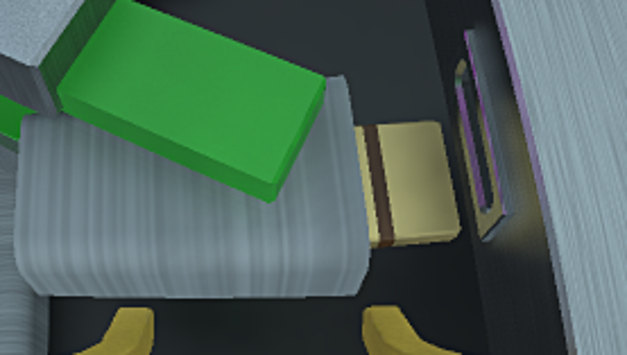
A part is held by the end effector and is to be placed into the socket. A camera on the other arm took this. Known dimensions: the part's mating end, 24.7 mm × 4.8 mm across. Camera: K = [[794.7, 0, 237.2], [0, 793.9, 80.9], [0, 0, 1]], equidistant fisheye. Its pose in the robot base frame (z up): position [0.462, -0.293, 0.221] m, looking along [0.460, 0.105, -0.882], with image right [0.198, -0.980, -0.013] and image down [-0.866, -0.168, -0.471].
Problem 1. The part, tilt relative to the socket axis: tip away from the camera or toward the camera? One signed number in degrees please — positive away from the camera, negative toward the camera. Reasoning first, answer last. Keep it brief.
If it were straight, the part would be seen about 74° from end-on
It's seen about 74° from end-on
Its tail end leans 74 - 74 = 0°
Final answer: 0
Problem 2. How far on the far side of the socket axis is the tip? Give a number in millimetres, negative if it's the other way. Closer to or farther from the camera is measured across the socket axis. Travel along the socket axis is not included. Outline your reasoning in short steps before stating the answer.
Tip at [447, 178], socket at [473, 136]
Gap along the axis ≈ 0.4 mm
Pushed straight in, it lands at [449, 178]
Its miss has a component of 26.8 px away from the camera
Scale that way ≈ 1.52 px/mm
Offset = 26.8 / 1.52 = 17.6 mm
Final answer: 17.6
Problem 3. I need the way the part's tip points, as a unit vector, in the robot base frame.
[0.26, -0.97, 0.00]
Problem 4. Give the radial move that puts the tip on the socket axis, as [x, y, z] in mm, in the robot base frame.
[0.6, 0.2, 19.2]
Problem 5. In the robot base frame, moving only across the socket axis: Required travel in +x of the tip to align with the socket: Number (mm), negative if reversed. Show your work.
Move down in the image ≈ -7.5 mm, along [-0.90, -0.24, -0.36]
Move away from the camera ≈ -17.6 mm, along [0.35, 0.10, -0.93]
x: -7.5 × -0.9 + -17.6 × 0.35 = 0.6 mm
Final answer: 0.6
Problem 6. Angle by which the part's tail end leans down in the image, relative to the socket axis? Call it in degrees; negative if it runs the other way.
0
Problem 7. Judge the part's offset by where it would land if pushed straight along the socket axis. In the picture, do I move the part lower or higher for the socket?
Move it higher in the picture.
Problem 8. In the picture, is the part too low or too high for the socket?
It's too low in the picture.
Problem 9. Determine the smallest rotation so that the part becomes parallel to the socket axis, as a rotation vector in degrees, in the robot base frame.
[0, 0, 0]
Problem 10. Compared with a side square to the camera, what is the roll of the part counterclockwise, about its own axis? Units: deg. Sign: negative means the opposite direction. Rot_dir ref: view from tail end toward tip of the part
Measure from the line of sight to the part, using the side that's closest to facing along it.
23
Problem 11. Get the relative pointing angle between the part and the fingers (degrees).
30
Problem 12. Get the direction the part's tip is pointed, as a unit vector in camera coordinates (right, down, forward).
[1.00, -0.06, 0.02]
